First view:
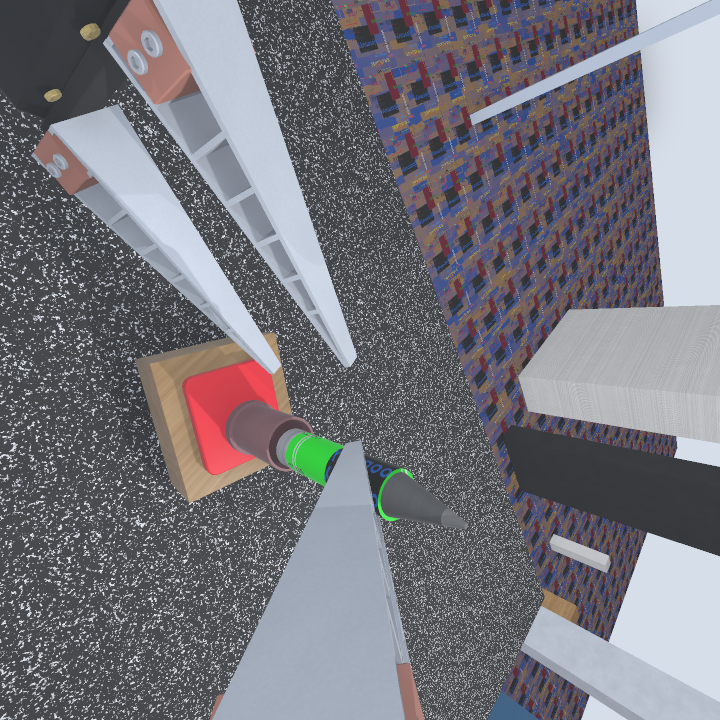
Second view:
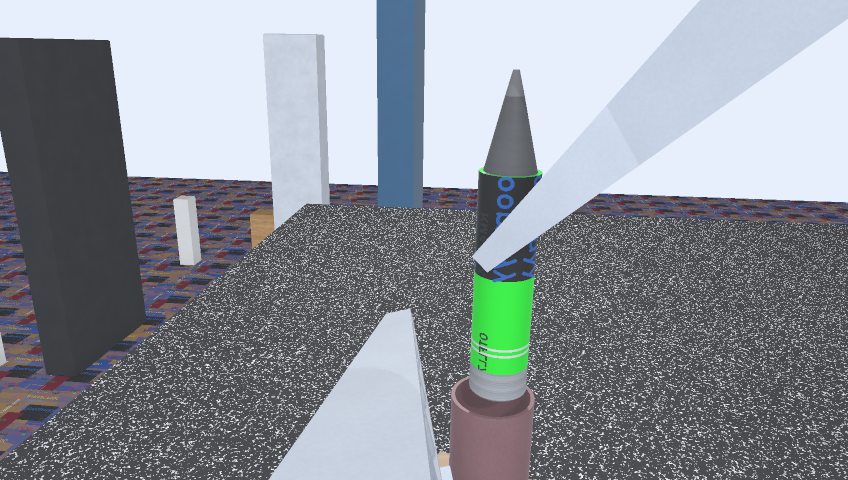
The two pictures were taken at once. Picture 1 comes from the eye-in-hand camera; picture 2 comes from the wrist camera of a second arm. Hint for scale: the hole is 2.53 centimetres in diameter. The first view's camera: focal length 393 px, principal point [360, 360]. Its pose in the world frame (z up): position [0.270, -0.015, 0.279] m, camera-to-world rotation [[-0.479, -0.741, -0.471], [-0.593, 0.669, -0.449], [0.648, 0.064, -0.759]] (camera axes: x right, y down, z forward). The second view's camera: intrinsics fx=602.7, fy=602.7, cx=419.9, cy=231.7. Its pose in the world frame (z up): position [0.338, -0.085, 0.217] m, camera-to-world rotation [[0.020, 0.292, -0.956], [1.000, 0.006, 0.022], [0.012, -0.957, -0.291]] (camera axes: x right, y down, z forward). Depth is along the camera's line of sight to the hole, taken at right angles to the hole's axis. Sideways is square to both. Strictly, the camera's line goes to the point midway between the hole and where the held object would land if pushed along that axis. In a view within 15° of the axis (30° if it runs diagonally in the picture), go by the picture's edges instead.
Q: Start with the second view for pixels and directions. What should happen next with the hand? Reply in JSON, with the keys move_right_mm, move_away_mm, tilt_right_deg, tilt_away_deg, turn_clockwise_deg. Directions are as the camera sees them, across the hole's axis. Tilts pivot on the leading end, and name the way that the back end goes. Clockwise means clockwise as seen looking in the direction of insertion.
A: {"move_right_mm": -1.4, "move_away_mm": 0.4, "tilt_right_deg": 0, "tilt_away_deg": 0, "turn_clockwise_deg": 0}
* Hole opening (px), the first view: [291, 444]
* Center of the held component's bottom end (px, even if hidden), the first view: [292, 446]
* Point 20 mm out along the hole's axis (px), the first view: [313, 453]
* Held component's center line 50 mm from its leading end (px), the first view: [355, 475]
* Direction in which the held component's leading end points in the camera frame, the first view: [-0.65, -0.07, 0.76]
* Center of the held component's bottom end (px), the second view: [497, 387]
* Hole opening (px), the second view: [492, 395]
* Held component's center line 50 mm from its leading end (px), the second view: [505, 245]
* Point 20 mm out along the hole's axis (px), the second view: [495, 341]
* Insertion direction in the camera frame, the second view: [-0.01, 0.96, 0.29]
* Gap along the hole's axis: 3.1 mm
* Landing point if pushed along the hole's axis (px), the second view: [496, 395]
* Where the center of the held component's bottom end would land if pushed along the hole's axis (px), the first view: [289, 445]

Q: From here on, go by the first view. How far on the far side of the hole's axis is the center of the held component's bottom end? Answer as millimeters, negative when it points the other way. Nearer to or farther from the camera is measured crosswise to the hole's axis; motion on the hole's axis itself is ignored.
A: -1.0
